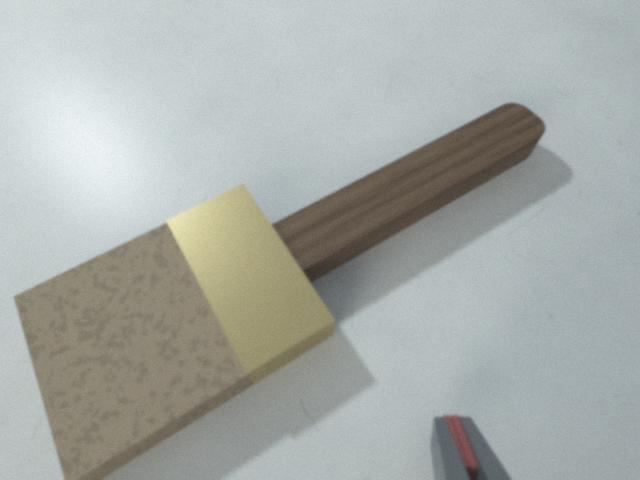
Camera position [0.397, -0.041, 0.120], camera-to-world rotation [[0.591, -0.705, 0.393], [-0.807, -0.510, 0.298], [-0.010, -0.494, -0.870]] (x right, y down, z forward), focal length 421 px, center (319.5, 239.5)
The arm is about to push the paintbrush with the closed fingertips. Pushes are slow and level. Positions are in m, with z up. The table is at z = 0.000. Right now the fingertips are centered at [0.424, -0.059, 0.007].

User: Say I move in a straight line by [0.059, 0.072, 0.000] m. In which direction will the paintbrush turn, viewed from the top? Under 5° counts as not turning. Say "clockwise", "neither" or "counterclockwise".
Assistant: counterclockwise

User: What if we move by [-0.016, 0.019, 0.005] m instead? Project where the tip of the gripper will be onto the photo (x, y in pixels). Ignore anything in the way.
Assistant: [348, 430]
